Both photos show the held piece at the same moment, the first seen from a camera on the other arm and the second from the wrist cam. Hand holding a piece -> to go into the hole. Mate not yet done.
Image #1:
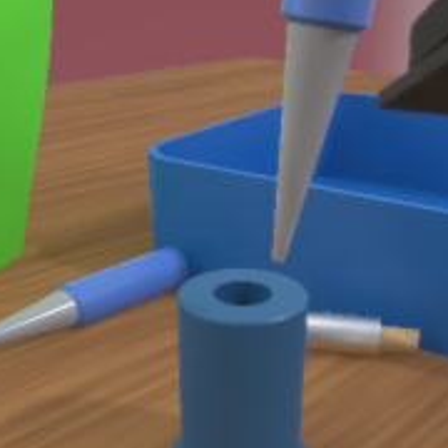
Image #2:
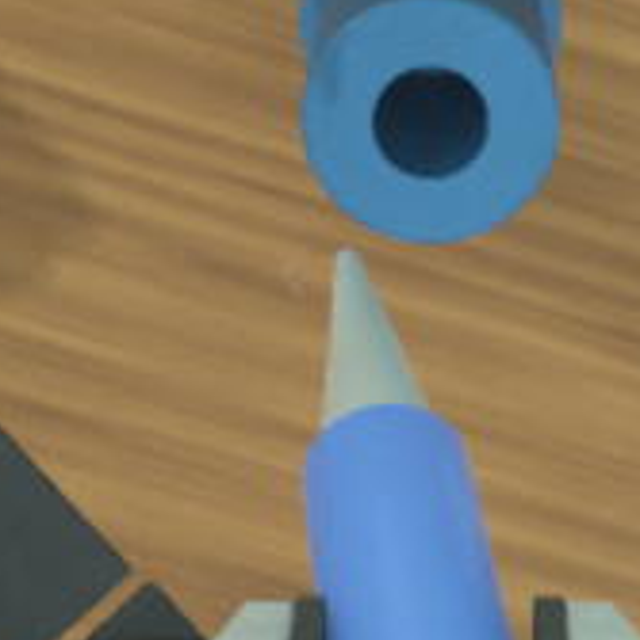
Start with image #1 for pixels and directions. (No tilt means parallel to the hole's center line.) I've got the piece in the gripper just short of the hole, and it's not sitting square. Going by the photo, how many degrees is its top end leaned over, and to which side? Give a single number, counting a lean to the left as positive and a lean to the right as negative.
-8.3°
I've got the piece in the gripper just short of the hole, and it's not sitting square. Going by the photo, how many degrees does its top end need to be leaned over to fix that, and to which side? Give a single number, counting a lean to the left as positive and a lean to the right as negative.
8.3°
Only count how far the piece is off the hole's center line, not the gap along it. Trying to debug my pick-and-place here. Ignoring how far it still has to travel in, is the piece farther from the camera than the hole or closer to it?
Closer
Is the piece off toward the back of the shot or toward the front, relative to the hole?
Toward the front
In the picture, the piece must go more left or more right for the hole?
More left
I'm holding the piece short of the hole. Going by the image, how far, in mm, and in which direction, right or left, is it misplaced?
5.7 mm, right
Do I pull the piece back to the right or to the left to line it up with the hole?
left
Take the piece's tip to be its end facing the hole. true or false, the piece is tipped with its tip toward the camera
true
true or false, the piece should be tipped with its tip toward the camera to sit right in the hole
false
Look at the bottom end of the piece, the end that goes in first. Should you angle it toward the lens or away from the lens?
away
